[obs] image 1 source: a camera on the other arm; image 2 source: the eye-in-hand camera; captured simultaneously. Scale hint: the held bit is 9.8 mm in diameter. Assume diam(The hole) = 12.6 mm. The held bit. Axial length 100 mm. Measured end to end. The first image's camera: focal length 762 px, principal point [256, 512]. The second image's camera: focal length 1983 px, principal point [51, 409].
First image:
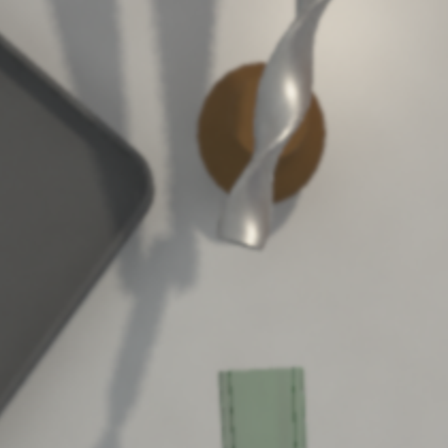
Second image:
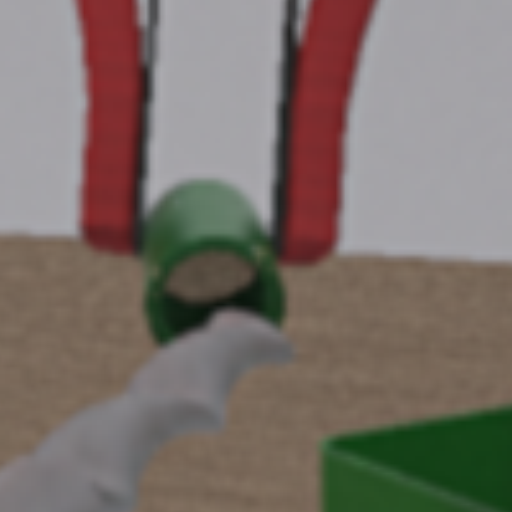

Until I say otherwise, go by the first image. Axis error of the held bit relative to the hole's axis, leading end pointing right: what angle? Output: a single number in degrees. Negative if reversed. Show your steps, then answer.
Leading end at [239, 243]
30 mm back along its center line: [289, 78]
If it were straight, that would be at [230, 68]
The difference has a component of 58.6 px right
At about 5.56 px/mm, that's 58.6 / 5.56 = 10.5 mm
Its back end leans asin(10.5 / 30) = 20° that way, so its leading end points left
=> -20
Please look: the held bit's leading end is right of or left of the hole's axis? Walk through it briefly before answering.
Leading end at [239, 243], hole at [260, 369]
Gap along the axis ≈ 23.2 mm
Pushed straight in, it lands at [245, 369]
Its miss has a component of 15.2 px left
Scale that way ≈ 5.16 px/mm
Offset = 15.2 / 5.16 = 2.9 mm
=> Left
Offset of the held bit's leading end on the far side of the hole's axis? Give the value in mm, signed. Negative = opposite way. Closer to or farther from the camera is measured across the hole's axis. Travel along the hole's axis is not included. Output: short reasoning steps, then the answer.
The first image: leading end at [239, 243], hole at [260, 369]
The second image: leading end at [254, 338], hole at [215, 305]
Let g be the gap along the axis, d the offset away from the first image's camera, and s the offset to the right in the first image
s ≈ -3.0 mm
In the first image it looks 23.2 mm out along the axis: 1.0 g = 23.2
In the second image it looks 4.1 mm out along the axis: 0.24 g + 0.94 d - 0.22 s = 4.1
Solving: g = 23.2 mm, d = -2.3 mm
=> -2.3
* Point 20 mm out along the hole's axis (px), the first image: [255, 262]
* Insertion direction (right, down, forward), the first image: [0.05, 0.98, 0.19]
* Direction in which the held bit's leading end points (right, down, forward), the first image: [-0.31, 0.94, 0.15]
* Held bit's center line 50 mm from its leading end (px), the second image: [76, 487]
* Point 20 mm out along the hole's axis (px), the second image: [223, 350]
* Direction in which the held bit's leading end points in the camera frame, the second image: [0.39, -0.28, 0.88]
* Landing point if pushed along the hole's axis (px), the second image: [241, 287]
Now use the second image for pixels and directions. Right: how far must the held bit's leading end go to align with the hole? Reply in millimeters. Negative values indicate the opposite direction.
-3.0
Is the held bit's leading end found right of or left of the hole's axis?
Right
